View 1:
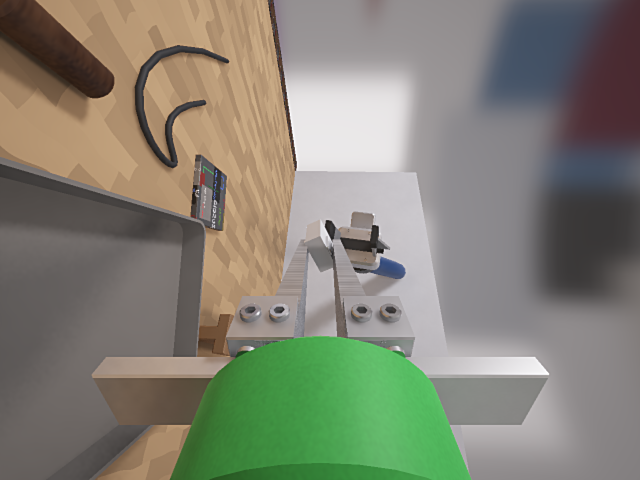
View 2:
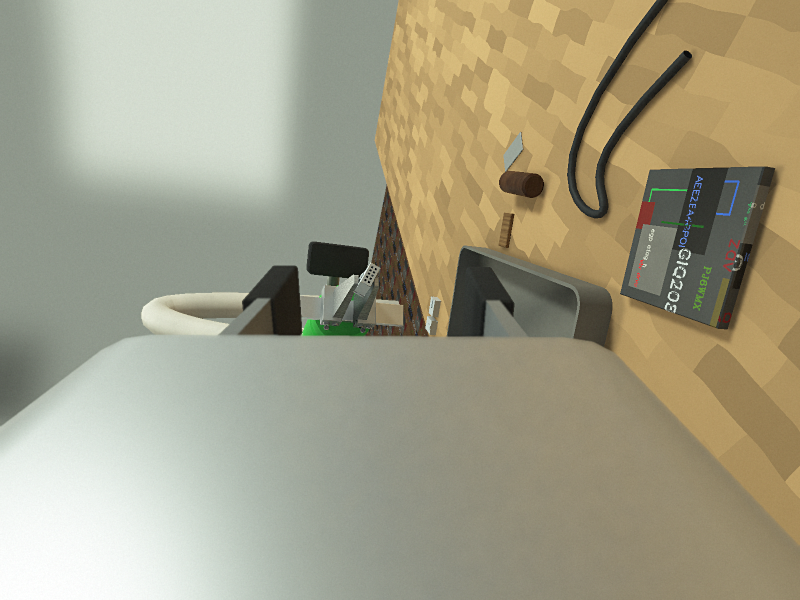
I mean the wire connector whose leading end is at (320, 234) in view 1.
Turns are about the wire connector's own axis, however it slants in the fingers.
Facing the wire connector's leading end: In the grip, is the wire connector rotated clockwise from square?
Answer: yes
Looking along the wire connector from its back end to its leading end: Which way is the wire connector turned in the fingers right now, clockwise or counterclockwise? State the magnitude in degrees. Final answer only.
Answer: counterclockwise, 25°
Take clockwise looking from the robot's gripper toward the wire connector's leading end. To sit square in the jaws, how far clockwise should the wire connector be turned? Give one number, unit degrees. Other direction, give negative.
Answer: 25
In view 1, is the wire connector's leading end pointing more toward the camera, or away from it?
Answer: away
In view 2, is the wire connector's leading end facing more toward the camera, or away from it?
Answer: toward
